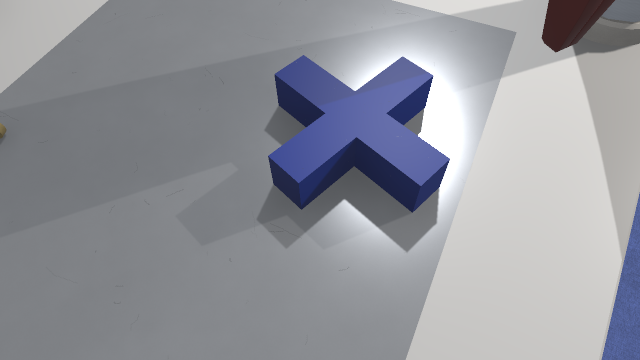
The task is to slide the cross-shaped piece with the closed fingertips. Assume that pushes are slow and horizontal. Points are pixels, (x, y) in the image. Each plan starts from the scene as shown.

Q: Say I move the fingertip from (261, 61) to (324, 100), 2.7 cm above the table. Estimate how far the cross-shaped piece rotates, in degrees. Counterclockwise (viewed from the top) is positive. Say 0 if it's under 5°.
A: 0

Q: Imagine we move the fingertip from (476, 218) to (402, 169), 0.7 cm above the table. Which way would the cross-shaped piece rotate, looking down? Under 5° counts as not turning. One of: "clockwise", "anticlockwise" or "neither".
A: neither

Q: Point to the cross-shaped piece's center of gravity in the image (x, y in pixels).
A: (354, 129)

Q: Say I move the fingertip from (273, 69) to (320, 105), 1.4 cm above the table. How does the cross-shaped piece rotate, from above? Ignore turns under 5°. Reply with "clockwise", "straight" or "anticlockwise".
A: straight

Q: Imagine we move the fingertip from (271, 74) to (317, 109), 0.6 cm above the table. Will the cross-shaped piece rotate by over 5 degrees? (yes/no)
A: no

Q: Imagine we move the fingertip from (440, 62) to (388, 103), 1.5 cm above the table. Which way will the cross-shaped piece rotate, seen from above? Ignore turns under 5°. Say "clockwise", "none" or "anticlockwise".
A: none
